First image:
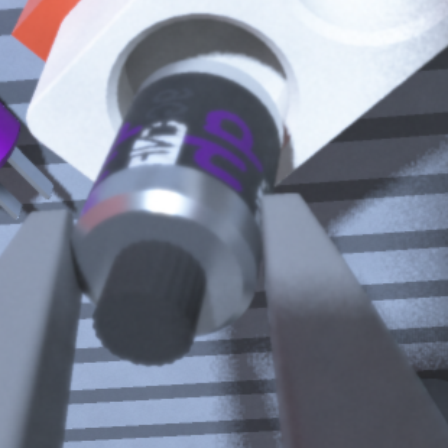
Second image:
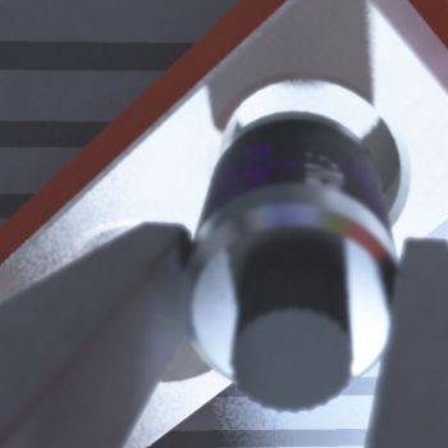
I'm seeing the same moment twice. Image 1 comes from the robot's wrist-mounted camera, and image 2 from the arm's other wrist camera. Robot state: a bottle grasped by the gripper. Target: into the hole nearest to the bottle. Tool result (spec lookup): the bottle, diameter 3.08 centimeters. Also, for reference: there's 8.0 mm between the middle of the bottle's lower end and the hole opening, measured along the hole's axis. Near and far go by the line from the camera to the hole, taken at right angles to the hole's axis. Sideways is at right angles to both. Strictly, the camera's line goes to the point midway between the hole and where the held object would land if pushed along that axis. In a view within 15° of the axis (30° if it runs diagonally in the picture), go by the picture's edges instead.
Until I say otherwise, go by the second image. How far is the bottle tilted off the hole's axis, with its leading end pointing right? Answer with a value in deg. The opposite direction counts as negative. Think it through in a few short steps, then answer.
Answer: Leading end at (298, 187)
50 mm back along its center line: (294, 324)
If it were straight, that would be at (245, 326)
The difference has a component of 45.3 px right
At about 7.62 px/mm, that's 45.3 / 7.62 = 5.9 mm
Its rear end leans asin(5.9 / 50) = 7° that way, so its leading end points left
Final answer: -7
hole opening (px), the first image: (203, 104)
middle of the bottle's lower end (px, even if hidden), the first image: (207, 124)
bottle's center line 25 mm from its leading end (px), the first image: (184, 196)
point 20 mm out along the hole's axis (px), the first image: (198, 156)
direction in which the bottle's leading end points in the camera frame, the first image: [0.14, -0.61, 0.78]
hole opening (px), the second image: (309, 173)
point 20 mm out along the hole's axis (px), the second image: (295, 213)
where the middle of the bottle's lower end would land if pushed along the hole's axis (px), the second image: (303, 172)
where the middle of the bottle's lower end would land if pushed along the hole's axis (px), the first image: (208, 104)
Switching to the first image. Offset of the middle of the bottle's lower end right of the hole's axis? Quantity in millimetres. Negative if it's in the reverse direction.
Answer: 1.2
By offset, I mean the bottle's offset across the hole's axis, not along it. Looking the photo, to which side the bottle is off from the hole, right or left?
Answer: Right
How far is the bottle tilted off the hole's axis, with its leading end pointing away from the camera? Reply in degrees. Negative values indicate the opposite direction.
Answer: -1
